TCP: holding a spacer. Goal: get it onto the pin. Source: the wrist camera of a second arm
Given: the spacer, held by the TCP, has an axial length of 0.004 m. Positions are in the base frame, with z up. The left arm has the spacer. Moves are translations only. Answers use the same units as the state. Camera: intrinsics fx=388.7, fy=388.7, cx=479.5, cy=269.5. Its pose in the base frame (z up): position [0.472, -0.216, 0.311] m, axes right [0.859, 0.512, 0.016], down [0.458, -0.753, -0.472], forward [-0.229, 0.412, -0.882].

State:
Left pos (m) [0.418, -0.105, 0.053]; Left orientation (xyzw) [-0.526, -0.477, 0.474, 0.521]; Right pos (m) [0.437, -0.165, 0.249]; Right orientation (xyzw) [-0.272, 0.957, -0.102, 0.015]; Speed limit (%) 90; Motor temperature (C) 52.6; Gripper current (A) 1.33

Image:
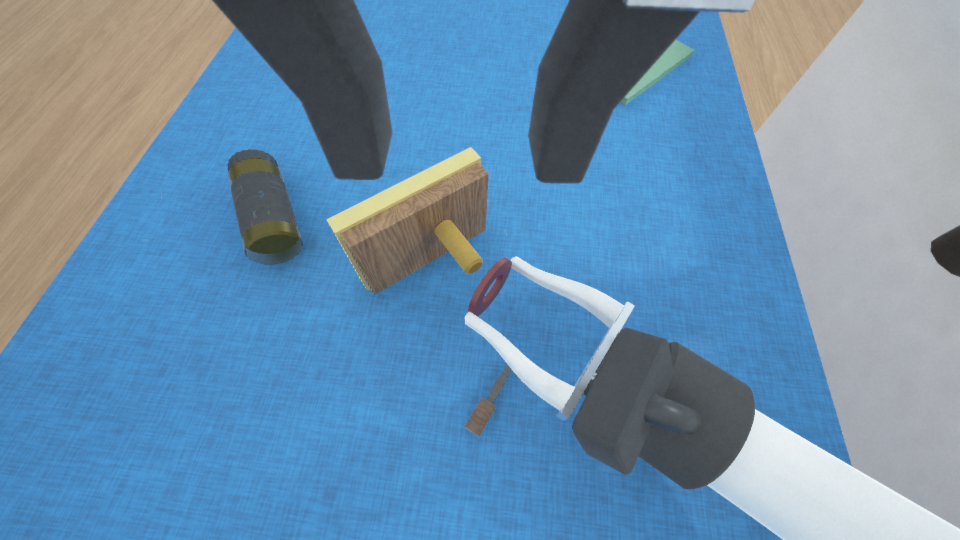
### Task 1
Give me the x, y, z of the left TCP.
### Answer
[0.418, -0.105, 0.053]
